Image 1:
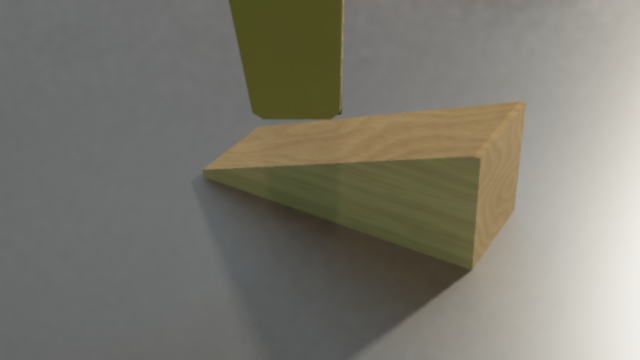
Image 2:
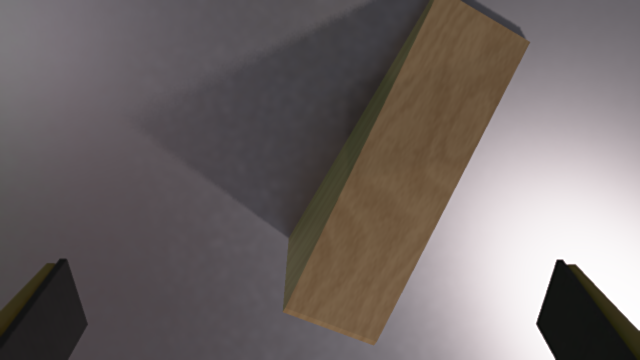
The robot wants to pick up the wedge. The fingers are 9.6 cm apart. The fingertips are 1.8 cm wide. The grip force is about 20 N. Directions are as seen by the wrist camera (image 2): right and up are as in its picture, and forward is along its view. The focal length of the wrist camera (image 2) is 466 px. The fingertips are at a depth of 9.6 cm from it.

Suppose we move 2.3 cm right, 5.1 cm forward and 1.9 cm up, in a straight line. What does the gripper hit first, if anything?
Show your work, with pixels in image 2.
Path of the gripper's tip: (313, 292) to (388, 193)
Height above the table: 7.5 cm to 2.2 cm
Nothing is in the way.
Answer: Nothing

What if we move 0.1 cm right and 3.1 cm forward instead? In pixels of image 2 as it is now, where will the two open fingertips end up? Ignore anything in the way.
(142, 264) and (494, 264)

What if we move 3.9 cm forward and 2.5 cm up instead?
(148, 173) and (480, 174)

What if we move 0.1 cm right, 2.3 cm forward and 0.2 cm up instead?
(131, 262) and (506, 262)

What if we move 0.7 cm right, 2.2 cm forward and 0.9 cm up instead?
(152, 234) and (532, 235)

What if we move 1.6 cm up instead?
(78, 213) and (544, 215)
